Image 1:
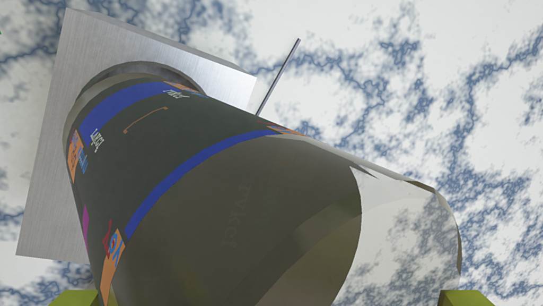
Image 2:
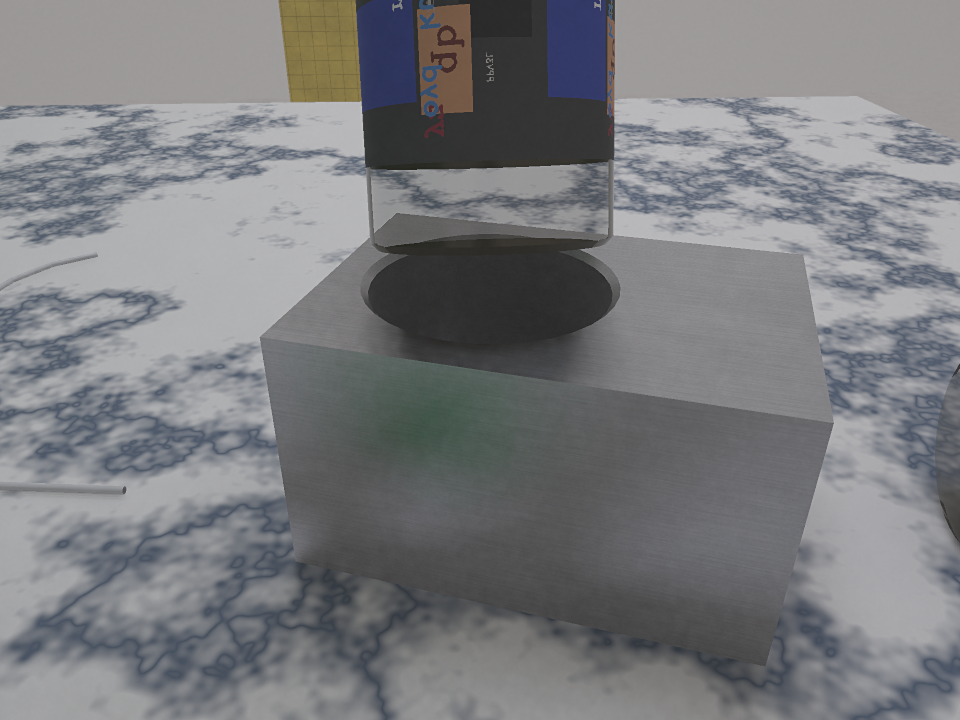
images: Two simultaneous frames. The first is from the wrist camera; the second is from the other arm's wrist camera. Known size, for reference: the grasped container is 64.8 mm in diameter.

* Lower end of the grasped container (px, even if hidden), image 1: (139, 139)
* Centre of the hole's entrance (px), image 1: (148, 132)
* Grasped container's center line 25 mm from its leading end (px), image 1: (154, 155)
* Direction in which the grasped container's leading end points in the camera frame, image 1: [-0.55, -0.30, 0.78]
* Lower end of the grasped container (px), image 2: (491, 245)
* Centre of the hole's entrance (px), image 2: (490, 281)
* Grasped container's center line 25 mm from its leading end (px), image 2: (489, 149)
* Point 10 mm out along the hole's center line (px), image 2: (490, 248)
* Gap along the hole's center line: 12 mm
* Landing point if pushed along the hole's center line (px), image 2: (491, 286)
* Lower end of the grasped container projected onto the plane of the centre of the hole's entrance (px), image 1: (141, 132)
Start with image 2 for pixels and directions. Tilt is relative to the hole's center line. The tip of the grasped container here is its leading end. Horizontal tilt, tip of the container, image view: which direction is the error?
Right
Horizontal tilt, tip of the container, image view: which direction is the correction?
Left
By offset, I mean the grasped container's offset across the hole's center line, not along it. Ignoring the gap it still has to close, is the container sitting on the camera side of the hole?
Yes
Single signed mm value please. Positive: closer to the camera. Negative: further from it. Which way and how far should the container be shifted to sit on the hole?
-3
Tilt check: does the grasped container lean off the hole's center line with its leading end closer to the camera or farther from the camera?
Closer
